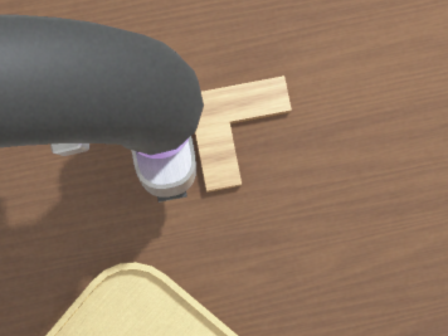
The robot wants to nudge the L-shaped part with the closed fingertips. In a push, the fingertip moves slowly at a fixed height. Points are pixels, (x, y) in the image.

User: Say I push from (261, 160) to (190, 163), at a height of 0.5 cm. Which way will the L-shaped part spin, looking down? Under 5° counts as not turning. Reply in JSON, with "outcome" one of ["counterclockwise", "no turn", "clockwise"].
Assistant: {"outcome": "clockwise"}
